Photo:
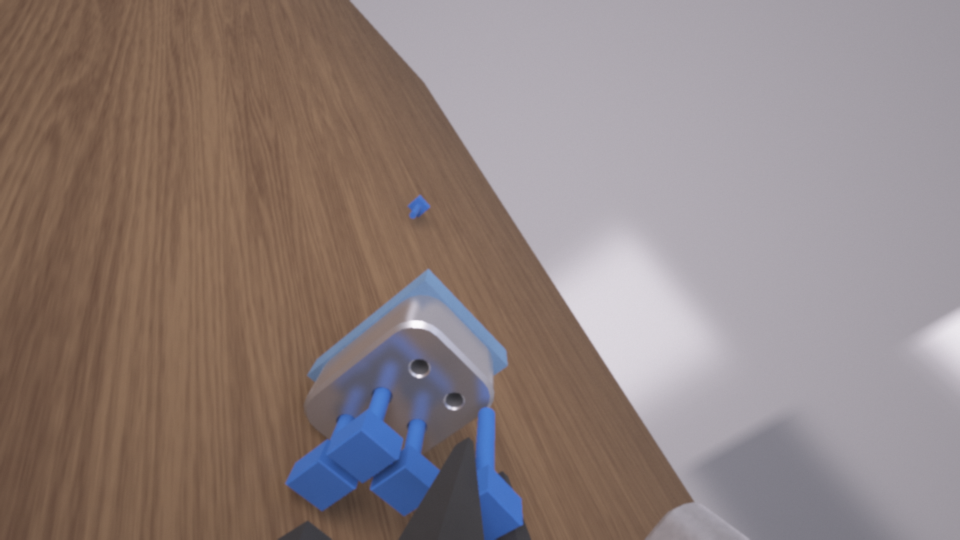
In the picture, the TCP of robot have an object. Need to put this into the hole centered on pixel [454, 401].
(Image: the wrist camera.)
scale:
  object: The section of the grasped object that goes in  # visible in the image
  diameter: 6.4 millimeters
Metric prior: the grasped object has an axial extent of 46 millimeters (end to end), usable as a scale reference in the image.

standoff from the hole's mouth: 2 mm
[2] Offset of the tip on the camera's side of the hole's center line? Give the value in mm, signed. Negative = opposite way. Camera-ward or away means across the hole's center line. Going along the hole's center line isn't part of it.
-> -4
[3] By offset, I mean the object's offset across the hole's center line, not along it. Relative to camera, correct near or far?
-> Near
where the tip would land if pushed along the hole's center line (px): (486, 410)
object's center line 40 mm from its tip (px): (483, 502)
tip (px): (486, 414)
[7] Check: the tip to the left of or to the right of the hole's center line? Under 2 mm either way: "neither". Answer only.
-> right
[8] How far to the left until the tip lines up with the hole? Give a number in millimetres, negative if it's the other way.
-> +12
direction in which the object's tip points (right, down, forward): [0.04, -0.34, 0.94]
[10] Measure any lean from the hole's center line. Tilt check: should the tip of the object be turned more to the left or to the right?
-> left
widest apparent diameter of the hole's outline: 18 px
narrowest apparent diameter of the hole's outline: 15 px
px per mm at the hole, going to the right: 2.6
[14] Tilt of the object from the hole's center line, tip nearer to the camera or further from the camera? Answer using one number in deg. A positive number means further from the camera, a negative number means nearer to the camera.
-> +2.0
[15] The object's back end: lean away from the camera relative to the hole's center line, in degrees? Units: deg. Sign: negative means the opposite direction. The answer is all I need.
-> -2.0
